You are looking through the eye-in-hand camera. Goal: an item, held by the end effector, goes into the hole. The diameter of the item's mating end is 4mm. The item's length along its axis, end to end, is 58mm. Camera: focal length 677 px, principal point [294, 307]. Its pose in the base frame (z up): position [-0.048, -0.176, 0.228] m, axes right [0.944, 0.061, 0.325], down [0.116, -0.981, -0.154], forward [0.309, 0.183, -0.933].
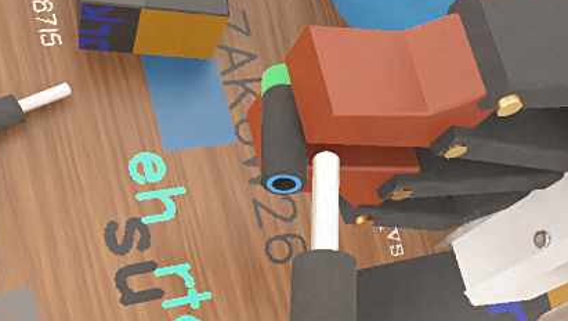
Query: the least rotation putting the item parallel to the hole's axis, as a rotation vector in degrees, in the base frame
[-1, 0, 2]
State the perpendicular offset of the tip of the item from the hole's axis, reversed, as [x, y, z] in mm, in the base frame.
[-0.2, -3.9, -19.4]
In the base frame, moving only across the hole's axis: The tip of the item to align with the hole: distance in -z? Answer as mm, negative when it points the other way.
19
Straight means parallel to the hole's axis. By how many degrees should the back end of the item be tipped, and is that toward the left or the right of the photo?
2°, toward the right.
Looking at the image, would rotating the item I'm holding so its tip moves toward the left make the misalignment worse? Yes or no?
No
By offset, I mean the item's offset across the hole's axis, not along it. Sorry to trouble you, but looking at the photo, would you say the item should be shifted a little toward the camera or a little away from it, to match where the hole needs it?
away
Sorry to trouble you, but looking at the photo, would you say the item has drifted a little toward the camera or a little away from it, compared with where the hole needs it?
toward
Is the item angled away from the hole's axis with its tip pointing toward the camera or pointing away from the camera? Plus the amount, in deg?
0°
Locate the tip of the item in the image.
[326, 156]
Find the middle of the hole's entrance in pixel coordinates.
[284, 184]
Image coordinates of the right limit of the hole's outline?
[296, 183]
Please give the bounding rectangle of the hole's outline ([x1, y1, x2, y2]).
[271, 177, 296, 190]
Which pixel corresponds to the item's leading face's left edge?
[317, 156]
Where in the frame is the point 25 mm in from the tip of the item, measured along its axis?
[323, 308]
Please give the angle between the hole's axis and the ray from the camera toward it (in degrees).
58°
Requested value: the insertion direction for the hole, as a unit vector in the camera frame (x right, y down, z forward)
[0.00, -0.93, 0.36]
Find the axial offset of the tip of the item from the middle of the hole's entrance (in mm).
7 mm
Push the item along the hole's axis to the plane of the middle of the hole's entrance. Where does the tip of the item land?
[325, 121]
